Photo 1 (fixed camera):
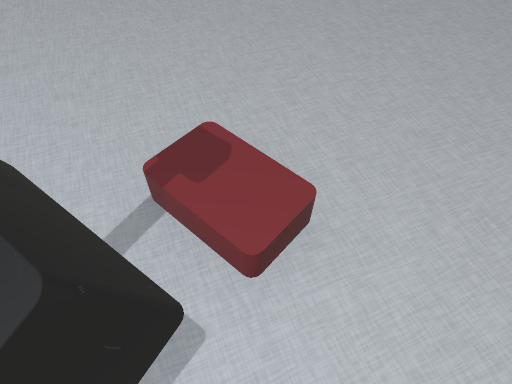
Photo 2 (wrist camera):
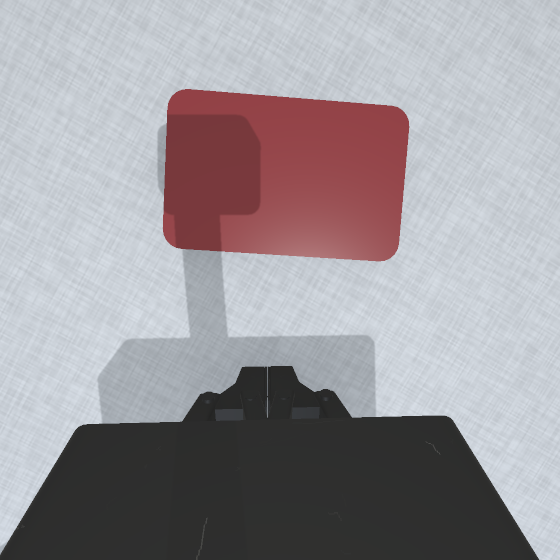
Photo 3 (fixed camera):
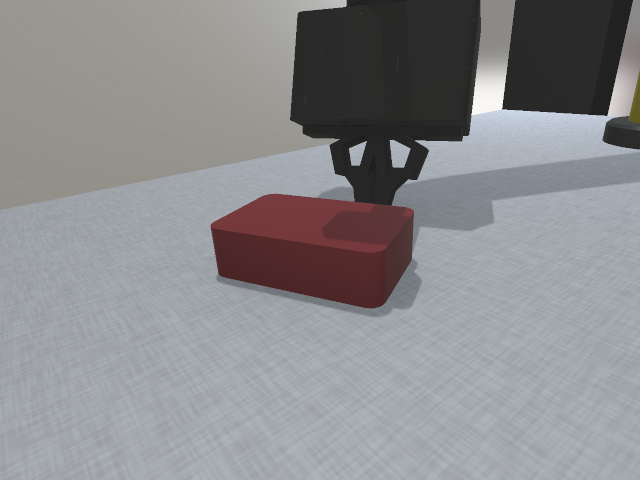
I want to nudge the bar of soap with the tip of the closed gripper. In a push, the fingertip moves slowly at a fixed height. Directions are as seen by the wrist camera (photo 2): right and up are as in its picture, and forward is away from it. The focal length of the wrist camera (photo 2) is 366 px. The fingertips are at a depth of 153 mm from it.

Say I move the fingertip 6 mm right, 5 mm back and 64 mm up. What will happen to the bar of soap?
It slides along with almost no turn.
